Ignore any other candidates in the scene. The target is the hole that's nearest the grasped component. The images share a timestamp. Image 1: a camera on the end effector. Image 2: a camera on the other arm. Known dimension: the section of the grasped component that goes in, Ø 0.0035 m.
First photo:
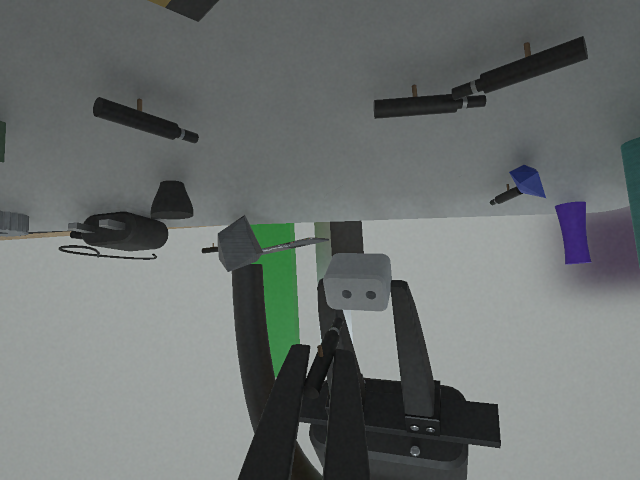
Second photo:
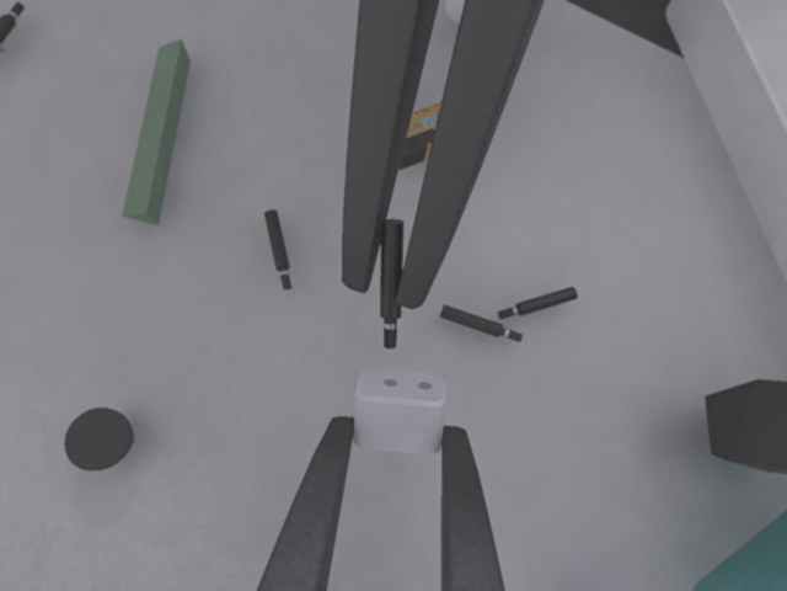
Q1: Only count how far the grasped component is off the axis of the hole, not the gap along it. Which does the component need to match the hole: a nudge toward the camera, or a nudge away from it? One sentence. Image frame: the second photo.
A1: It needs a nudge away from the camera.
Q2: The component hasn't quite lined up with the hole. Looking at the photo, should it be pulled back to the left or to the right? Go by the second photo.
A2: It should be pulled back to the right.
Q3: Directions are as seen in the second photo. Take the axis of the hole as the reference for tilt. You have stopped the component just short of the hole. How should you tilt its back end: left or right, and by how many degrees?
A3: Right, 2°
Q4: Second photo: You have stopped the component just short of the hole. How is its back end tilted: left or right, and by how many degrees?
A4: Left, 2°
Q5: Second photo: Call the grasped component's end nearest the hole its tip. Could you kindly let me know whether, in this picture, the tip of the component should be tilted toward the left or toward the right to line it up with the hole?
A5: The tip should be tilted toward the left.
